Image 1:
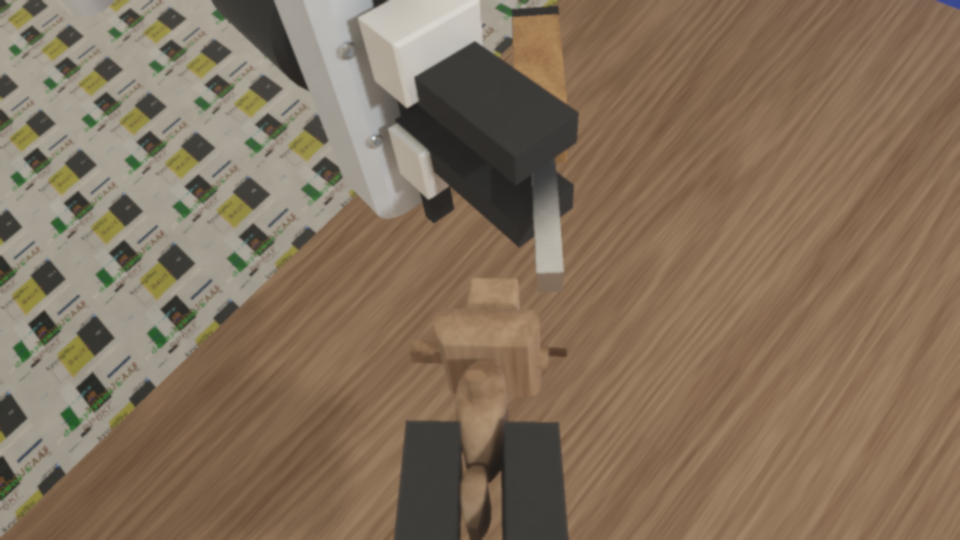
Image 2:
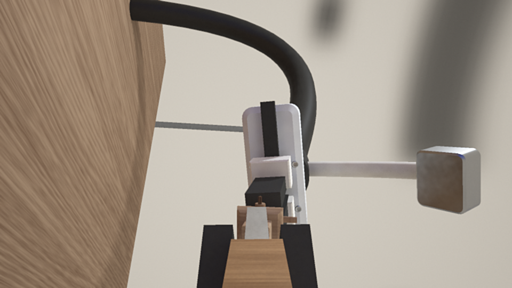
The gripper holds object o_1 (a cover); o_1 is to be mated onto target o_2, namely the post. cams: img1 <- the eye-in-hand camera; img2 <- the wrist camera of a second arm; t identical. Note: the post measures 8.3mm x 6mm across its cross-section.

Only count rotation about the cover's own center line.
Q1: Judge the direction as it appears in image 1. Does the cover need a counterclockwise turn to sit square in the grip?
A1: No
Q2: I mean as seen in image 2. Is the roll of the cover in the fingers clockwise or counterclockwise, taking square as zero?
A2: Clockwise
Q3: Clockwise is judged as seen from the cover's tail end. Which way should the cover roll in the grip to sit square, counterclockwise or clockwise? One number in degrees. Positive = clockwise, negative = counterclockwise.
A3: 5
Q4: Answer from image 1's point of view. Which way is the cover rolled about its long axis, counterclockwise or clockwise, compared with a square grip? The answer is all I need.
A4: Counterclockwise
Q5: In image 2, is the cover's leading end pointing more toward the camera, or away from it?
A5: Toward
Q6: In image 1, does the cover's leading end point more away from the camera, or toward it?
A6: Away
